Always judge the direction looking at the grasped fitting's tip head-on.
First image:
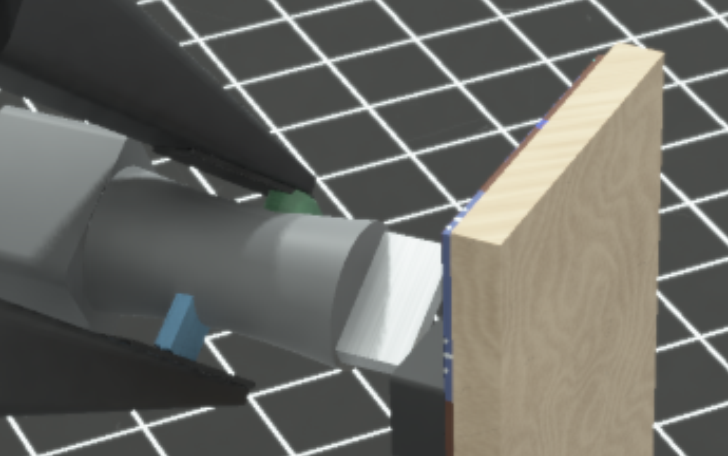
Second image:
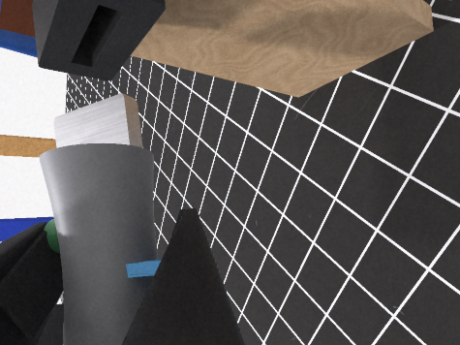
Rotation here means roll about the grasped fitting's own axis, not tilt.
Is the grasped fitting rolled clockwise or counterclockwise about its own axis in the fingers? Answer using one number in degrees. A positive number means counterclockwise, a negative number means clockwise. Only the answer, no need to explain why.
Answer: -18.7
